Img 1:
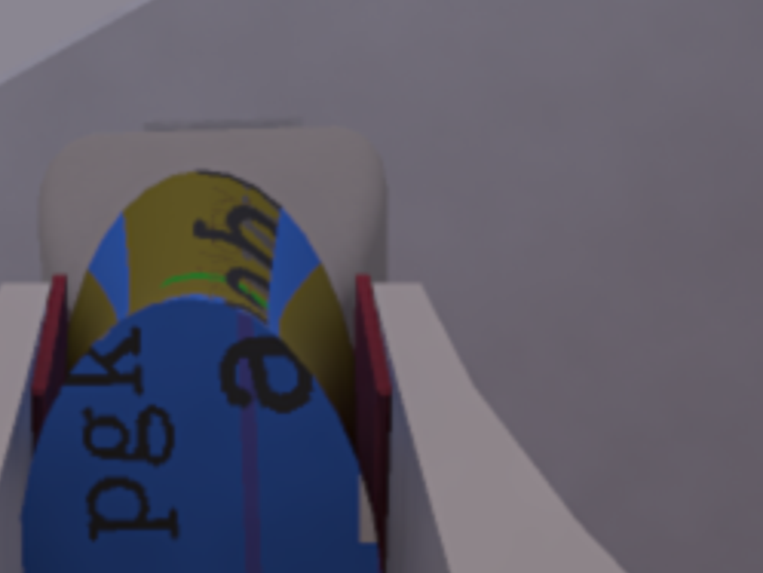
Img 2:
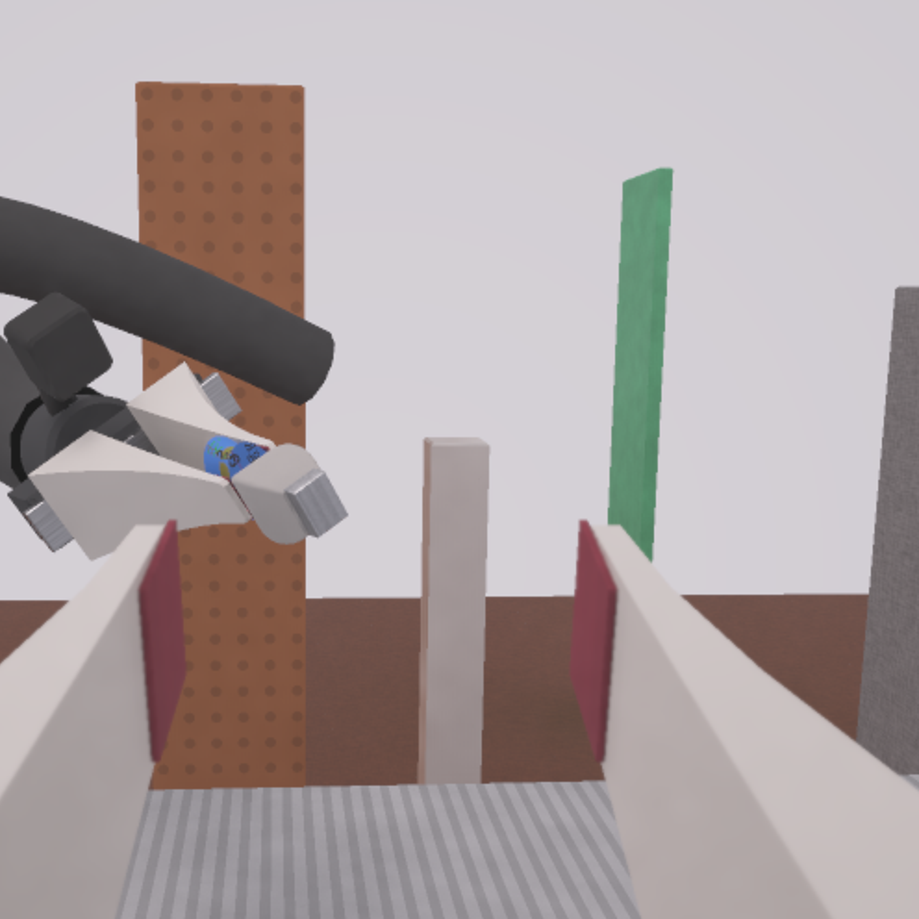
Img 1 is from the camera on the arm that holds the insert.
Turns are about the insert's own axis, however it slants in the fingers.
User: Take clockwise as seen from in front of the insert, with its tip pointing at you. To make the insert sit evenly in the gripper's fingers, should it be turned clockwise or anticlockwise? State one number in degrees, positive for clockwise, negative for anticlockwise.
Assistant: -2
